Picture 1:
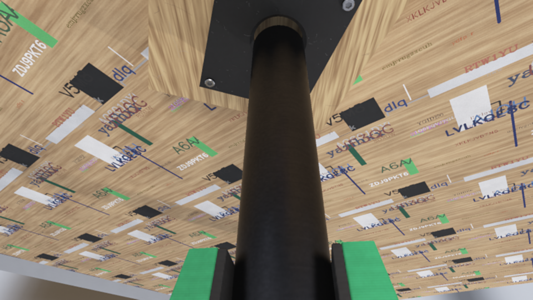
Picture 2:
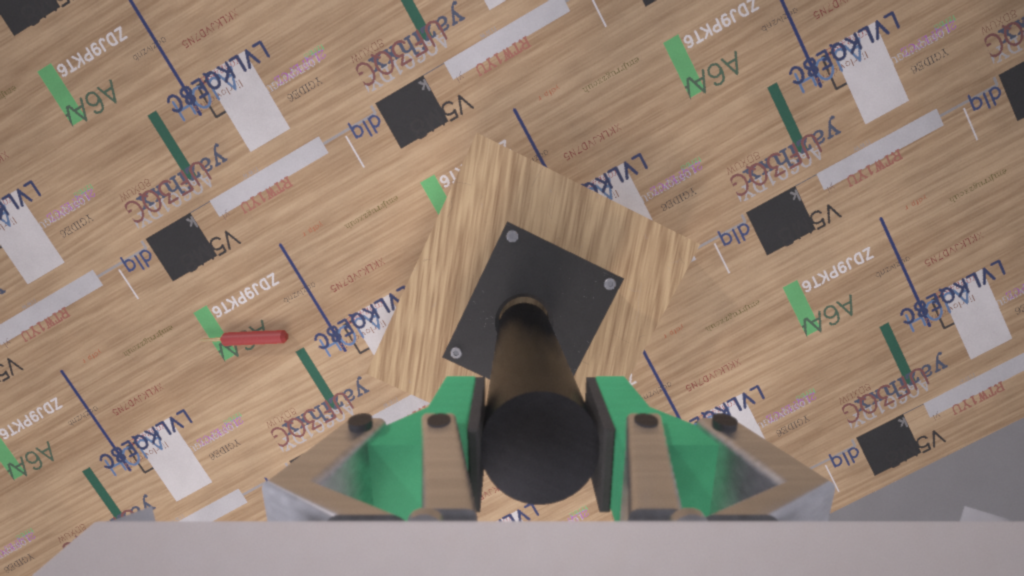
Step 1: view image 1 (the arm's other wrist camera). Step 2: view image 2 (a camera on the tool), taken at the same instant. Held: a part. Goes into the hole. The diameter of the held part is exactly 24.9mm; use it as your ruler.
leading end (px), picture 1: (278, 49)
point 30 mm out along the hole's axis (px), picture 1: (278, 79)
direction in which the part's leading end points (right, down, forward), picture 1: [0.01, -0.77, 0.64]
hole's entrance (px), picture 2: (524, 322)
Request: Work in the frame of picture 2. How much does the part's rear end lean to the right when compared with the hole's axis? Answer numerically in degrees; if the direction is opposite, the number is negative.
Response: 0
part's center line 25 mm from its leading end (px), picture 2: (525, 340)
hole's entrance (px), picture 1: (278, 42)
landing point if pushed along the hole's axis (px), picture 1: (278, 40)
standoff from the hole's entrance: 8 mm
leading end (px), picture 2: (524, 328)
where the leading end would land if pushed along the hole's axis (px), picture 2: (523, 324)
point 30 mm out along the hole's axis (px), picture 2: (526, 336)
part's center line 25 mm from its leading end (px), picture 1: (279, 81)
